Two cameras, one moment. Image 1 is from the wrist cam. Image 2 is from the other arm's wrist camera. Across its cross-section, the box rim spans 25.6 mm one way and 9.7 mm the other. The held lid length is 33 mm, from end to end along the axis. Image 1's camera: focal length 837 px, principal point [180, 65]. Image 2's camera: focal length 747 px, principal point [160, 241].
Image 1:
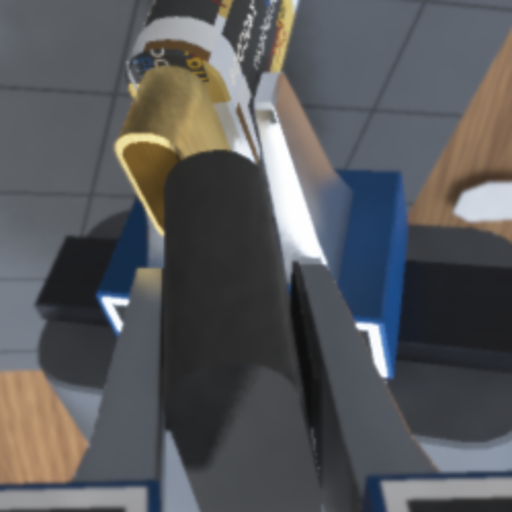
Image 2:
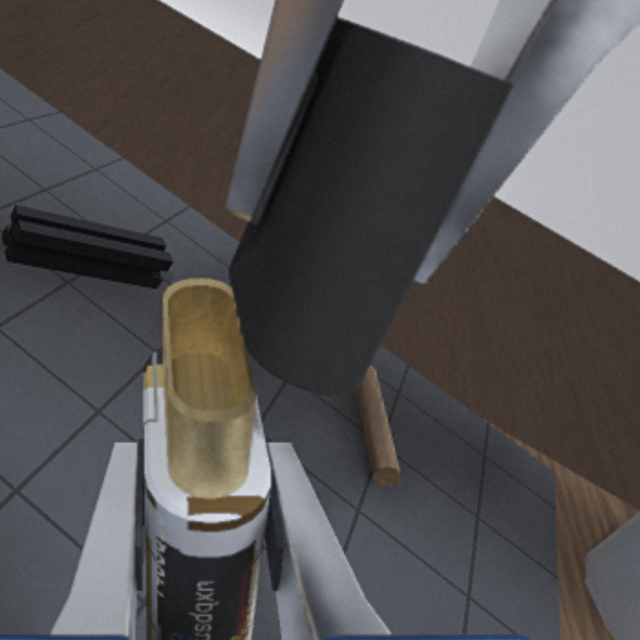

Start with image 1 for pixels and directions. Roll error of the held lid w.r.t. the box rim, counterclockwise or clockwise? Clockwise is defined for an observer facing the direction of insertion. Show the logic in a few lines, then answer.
Across its leading end, its midline runs from [180, 243] to [274, 226]
Matched to the box rim, that would run from [180, 244] to [274, 224]
So it's rolled about 3° clockwise
So: clockwise
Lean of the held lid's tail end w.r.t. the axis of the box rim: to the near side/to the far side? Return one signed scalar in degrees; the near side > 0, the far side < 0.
18
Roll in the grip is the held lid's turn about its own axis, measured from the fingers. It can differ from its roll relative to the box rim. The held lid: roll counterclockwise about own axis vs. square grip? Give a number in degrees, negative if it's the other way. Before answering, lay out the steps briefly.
Across its leading end, its midline runs from [180, 243] to [274, 226]
Square in the fingers, that would run from [178, 235] to [275, 233]
So it's rolled about 12° counterclockwise
So: 12
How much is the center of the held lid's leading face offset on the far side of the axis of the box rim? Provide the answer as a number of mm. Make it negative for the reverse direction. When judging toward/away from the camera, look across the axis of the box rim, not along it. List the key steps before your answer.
Image 1: leading end at [227, 234], box rim at [169, 194]
Image 2: leading end at [286, 322], box rim at [205, 341]
Let g be the gap along the axis, d the offset away from image 1's camera, and s the offset to the right in image 1
s ≈ 9.0 mm
In image 1 it looks 2.6 mm out along the axis: 0.84 g + 0.55 d - 0.03 s = 2.6
In image 2 it looks 2.7 mm out along the axis: 0.76 g - 0.62 d - 0.22 s = 2.7
Solving: g = 4.6 mm, d = -1.9 mm
So: -1.9
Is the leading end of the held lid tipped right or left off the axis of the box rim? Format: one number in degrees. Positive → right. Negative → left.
-12
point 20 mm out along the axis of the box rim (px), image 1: [126, 325]
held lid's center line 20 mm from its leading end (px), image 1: [238, 357]
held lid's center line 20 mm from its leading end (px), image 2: [359, 162]
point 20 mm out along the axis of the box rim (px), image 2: [212, 196]
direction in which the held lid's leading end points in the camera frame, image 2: [-0.32, 0.88, 0.35]
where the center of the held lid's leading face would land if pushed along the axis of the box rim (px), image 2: [283, 352]
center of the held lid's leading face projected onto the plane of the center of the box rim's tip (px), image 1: [234, 206]
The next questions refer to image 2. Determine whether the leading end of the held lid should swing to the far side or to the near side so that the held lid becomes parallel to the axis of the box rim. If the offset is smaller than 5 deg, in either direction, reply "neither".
far side
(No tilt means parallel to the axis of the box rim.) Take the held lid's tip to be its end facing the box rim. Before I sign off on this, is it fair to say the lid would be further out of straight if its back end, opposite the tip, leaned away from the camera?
Yes
